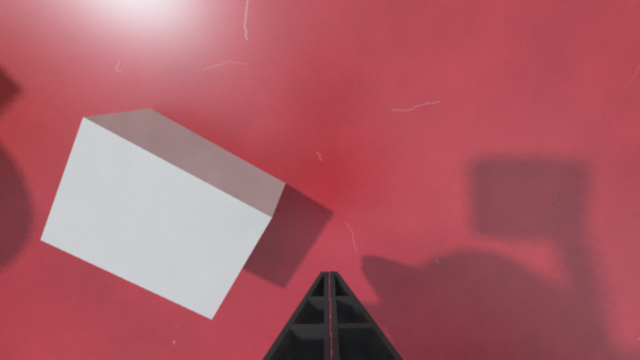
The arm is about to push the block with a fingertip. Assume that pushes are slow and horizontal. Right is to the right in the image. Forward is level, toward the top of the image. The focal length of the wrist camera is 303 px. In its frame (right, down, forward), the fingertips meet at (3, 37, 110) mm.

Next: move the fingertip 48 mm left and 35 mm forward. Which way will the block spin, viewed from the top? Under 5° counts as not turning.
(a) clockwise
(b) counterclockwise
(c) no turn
b

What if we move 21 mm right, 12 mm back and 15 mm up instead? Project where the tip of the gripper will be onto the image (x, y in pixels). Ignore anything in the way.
(394, 343)

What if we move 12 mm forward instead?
(329, 252)
